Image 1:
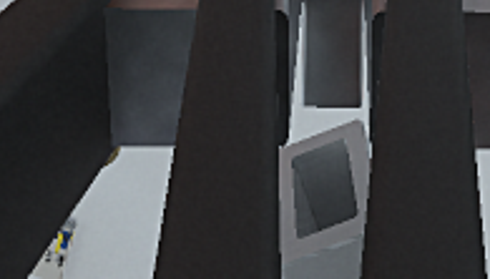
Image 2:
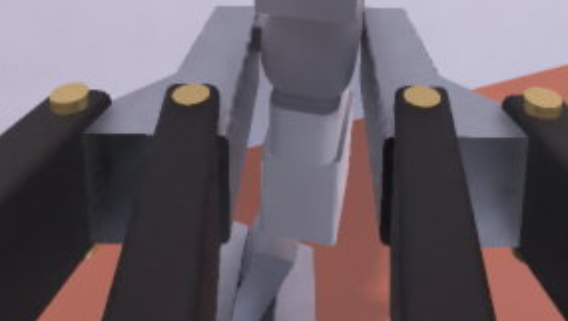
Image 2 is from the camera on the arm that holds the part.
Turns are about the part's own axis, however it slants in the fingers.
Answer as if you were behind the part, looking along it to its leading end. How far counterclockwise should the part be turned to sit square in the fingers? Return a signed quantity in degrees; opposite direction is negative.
10

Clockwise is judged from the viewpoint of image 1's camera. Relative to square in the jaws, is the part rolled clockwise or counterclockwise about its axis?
counterclockwise

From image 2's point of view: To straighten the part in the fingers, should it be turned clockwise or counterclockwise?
counterclockwise
